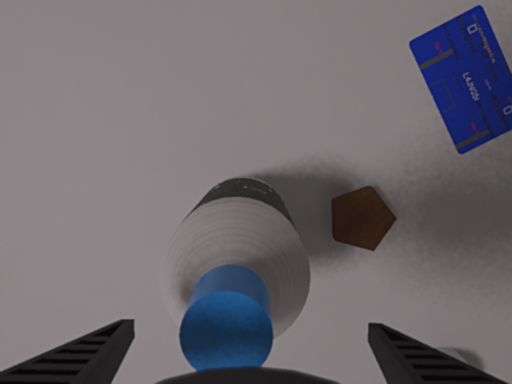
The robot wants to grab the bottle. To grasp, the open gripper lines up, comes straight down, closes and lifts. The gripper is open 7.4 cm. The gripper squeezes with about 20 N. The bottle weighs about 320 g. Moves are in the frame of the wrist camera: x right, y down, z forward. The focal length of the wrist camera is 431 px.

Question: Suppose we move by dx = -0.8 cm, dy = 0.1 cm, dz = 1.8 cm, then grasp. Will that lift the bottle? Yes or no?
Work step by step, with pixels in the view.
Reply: Open fingertips: [126, 313] and [332, 317]
Their height above the table: 15.2 cm
Way in: clear.
The fingers overlap it by 2.7 cm from their tips.
Width at the pads: 2.7 cm
Once gripped, the pads press on it head-on.
Weight: about 320 g
Center of mass: [239, 246], 0.5 cm horizontally from the middle of where it's gripped
The pads can hold that.
Answer: Yes

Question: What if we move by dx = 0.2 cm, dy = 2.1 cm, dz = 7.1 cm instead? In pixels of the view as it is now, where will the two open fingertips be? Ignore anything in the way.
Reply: [181, 324] and [334, 326]

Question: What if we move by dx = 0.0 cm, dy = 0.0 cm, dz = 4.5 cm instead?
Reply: [164, 294] and [340, 297]
